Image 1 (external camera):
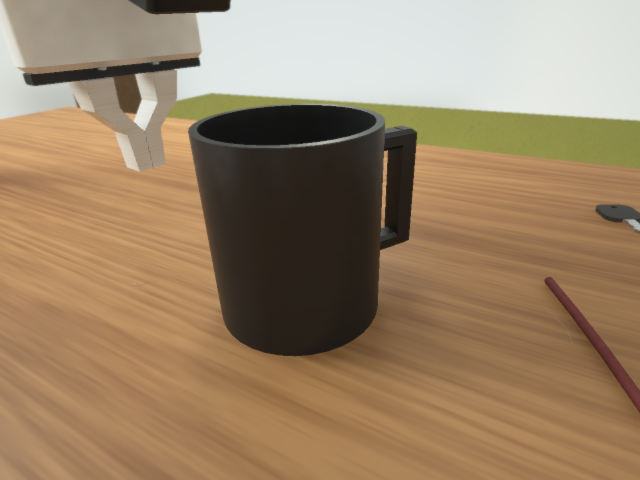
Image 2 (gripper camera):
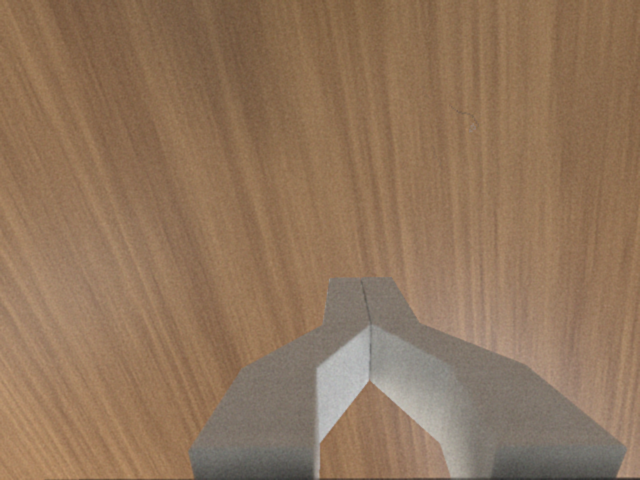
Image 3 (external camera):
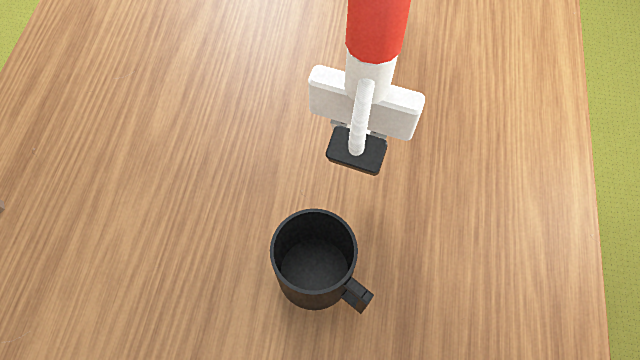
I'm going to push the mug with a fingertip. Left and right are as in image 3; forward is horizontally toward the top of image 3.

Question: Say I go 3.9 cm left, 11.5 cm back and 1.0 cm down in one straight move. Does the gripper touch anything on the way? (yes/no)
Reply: yes
